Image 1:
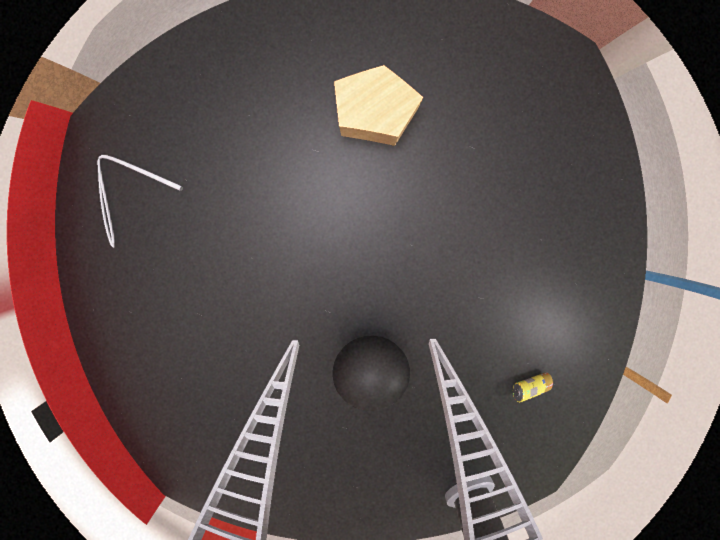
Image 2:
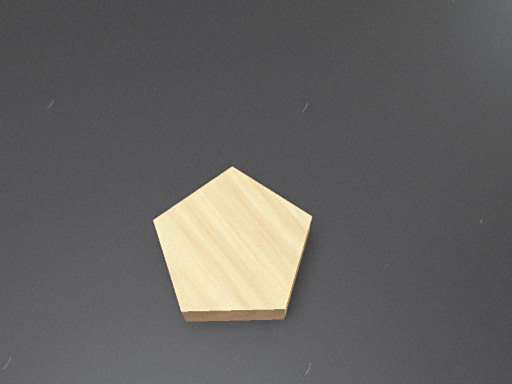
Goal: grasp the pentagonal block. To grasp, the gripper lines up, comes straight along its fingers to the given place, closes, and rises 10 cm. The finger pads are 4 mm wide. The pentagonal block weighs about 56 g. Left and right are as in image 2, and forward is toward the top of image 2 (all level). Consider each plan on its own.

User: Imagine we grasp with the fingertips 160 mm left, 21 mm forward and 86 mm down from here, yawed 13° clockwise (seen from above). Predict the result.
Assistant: It's held firmly, and lifts cleanly.

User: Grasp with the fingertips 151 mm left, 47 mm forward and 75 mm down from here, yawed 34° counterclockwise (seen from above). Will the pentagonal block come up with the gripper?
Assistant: No.

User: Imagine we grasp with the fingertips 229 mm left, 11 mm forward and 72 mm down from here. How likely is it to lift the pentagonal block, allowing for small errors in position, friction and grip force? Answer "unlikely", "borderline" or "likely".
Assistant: unlikely

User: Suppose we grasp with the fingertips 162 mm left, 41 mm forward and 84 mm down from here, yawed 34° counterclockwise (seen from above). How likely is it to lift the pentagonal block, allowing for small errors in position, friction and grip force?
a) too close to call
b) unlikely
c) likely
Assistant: a

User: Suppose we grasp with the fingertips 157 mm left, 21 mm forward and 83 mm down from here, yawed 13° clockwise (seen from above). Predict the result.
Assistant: It's held firmly, and lifts cleanly.

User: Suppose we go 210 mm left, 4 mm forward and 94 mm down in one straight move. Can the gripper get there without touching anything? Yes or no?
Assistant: No

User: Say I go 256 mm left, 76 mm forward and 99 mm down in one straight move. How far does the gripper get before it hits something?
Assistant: About 205 mm

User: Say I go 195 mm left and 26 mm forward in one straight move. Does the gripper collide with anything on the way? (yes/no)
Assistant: no

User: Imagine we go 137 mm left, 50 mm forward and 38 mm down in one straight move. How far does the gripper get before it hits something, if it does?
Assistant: All the way

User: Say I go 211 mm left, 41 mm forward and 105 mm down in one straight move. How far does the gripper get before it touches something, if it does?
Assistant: About 173 mm
